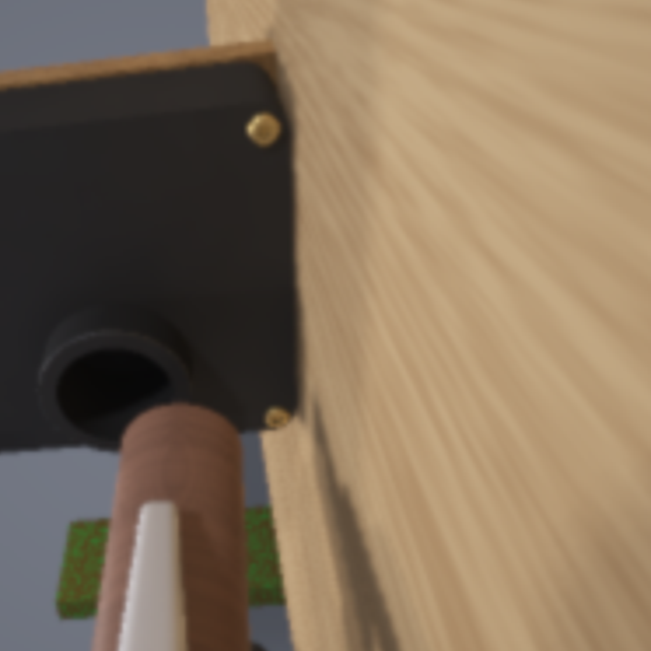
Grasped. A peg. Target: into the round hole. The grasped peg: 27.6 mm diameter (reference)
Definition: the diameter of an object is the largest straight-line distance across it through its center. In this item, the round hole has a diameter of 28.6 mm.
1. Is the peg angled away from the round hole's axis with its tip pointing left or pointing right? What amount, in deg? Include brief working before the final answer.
Tip at [182, 444]
20 mm back along its center line: [178, 510]
If it were straight, that would be at [183, 509]
The difference has a component of 4.7 px left
At about 4.78 px/mm, that's 4.7 / 4.78 = 1.0 mm
Its tail end leans asin(1.0 / 20) = 3° that way, so its tip points right
Answer: right, 3°
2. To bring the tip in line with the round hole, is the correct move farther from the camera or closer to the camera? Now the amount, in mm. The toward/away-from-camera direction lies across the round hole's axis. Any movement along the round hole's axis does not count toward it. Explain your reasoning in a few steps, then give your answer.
Tip at [182, 444], round hole at [115, 396]
Gap along the axis ≈ 12.3 mm
Pushed straight in, it lands at [181, 410]
Its miss has a component of 11.4 px farther from the camera
Scale that way ≈ 3.2 px/mm
Offset = 11.4 / 3.2 = 3.6 mm
Answer: closer, 3.6 mm
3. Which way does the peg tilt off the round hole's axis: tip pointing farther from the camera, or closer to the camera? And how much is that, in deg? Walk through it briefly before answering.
If it were straight, the peg would be seen about 42° from end-on
It's seen about 43° from end-on
Its tail end leans 43 - 42 = 1° farther from the camera, so its tip points closer to the camera
Answer: closer, 1°
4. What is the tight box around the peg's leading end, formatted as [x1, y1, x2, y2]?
[131, 405, 233, 480]
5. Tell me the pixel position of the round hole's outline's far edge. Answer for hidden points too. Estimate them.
[115, 440]
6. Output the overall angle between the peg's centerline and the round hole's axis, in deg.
3°
